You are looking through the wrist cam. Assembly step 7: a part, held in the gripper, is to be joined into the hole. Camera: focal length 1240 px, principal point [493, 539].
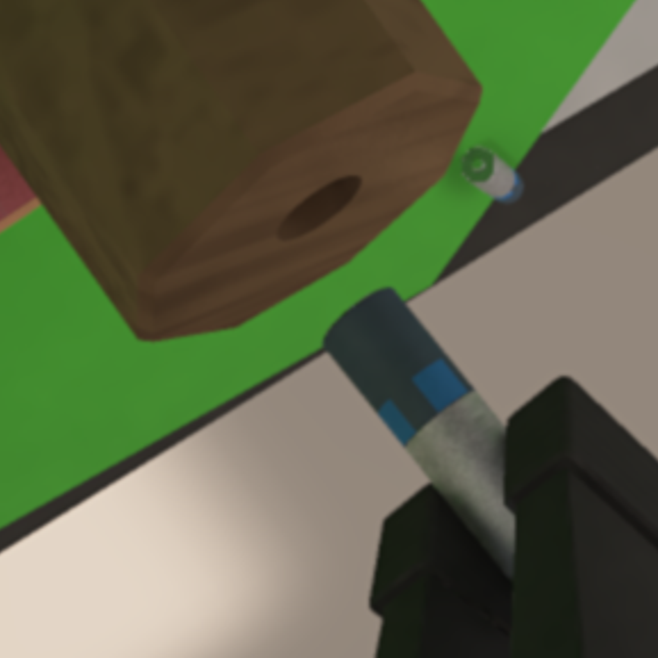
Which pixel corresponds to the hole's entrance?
[319, 208]
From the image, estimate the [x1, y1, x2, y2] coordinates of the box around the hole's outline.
[276, 175, 361, 240]
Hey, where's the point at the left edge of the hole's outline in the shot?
[277, 238]
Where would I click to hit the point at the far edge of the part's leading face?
[362, 322]
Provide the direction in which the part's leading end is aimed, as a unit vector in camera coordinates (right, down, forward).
[-0.63, -0.78, 0.02]
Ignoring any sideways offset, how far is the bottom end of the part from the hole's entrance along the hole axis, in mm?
11 mm
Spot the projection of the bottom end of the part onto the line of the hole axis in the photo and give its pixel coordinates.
[378, 292]
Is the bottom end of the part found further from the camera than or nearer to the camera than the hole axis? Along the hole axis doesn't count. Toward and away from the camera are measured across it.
Further
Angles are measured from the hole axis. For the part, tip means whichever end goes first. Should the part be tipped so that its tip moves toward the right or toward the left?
Its tip should move toward the right.
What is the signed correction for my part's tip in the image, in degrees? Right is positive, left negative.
4°
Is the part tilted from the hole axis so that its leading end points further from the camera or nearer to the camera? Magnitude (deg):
1° further
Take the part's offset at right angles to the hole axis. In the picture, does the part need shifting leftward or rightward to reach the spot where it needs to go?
It needs shifting rightward.
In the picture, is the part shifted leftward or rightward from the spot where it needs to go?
It's shifted leftward.
